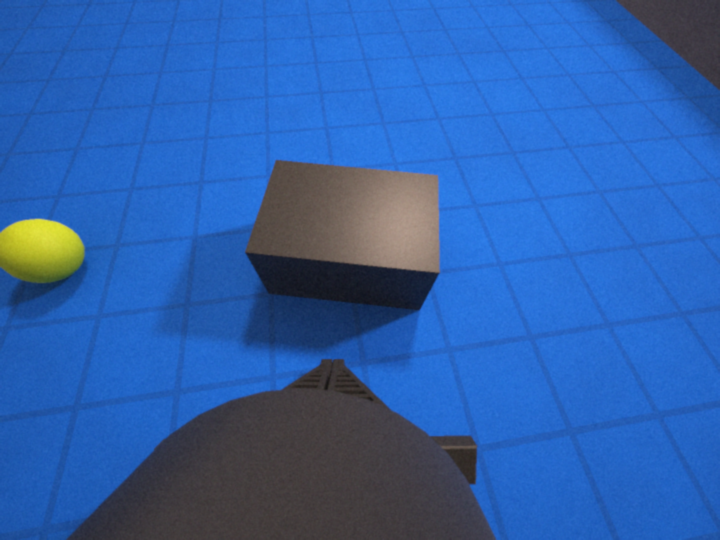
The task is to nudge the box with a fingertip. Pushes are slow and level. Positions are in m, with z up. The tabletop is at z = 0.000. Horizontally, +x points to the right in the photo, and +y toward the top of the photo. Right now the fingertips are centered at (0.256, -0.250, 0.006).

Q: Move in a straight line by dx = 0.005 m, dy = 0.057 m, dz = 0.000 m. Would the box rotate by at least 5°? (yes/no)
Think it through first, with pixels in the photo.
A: The push goes from (332, 371) to (345, 273).
In the photo, it goes mostly up.
The center of mass is at (349, 237). Projected to the push's height, it's at (350, 253).
The push's line passes through the center of mass.
Pushing up, through the center of mass, slides it with almost no turn.
Answer: no
